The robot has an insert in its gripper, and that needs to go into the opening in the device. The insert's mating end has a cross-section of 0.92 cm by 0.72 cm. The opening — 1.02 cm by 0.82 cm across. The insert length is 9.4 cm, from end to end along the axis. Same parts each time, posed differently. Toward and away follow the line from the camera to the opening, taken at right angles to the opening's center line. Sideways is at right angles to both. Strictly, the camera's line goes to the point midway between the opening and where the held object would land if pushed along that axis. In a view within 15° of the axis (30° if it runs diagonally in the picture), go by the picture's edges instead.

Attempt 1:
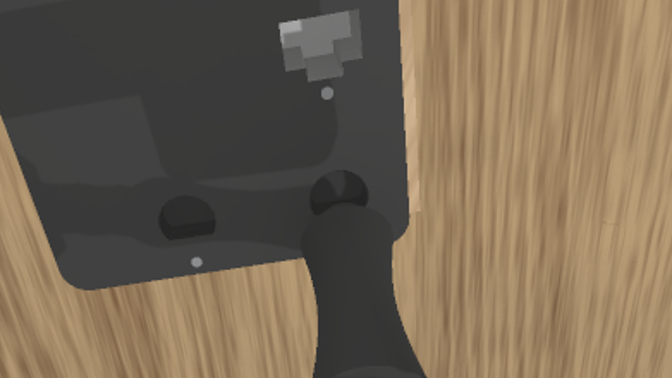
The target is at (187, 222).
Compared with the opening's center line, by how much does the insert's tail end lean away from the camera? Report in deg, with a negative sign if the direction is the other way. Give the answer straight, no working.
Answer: 1.3
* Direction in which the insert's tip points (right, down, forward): [0.03, -0.58, 0.81]

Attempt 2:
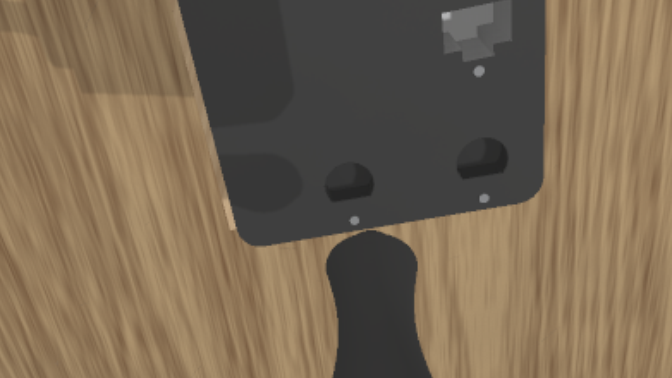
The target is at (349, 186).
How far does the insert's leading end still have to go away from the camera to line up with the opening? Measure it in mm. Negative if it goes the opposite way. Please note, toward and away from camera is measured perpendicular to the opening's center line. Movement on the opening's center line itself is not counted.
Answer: -1.5
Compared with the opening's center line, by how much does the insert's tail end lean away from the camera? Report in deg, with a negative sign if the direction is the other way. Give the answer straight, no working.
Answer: -3.2
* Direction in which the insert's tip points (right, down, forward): [0.10, -0.53, 0.84]

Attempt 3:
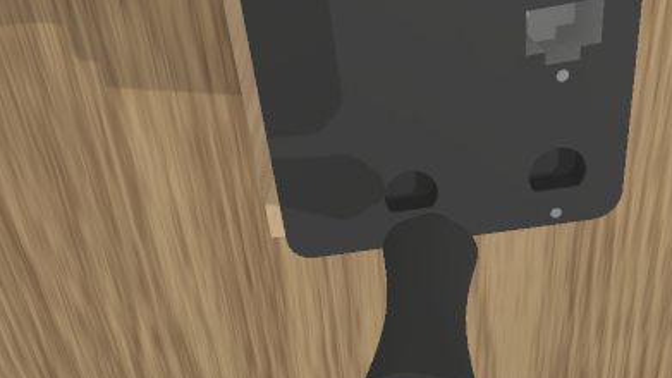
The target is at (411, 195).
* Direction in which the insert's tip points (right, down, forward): [0.23, -0.56, 0.80]

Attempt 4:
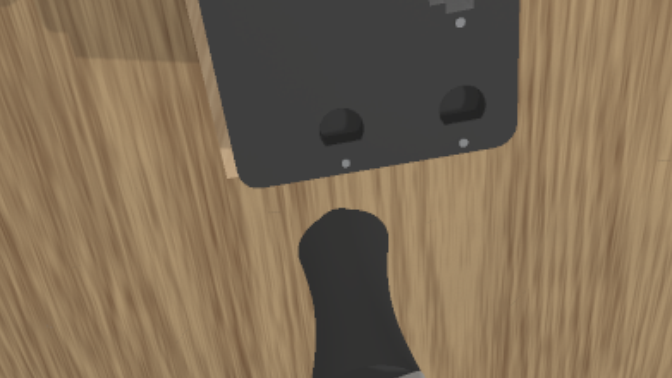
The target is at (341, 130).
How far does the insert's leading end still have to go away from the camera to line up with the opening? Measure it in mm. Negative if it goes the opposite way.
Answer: -0.2
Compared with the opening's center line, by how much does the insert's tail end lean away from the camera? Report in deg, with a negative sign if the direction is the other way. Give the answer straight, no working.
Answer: -1.3
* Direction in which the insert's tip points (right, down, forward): [0.03, -0.57, 0.82]

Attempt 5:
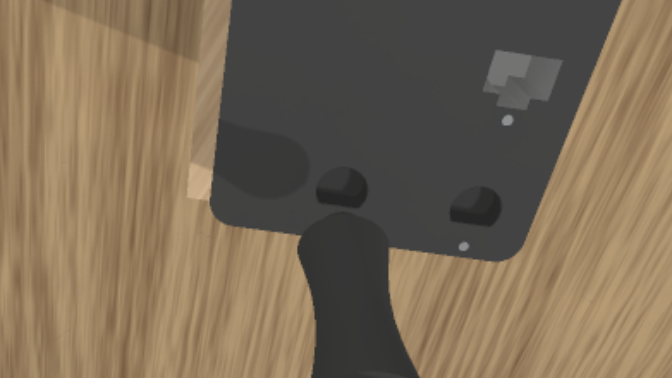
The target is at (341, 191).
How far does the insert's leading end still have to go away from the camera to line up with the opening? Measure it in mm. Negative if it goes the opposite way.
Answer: -0.1
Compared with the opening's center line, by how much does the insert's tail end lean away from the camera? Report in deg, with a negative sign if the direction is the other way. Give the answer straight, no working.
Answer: 0.0
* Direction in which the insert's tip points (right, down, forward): [0.03, -0.57, 0.82]

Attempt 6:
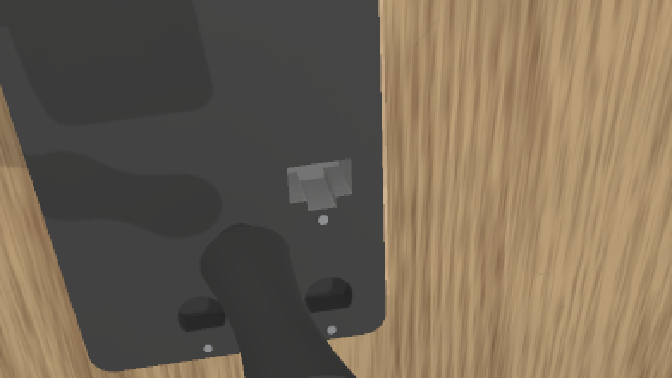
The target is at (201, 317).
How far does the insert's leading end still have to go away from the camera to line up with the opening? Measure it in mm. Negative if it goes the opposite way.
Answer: 23.5
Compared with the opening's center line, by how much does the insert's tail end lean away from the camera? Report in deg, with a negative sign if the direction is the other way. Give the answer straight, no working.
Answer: -0.5
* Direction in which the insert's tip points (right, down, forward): [-0.21, -0.54, 0.82]
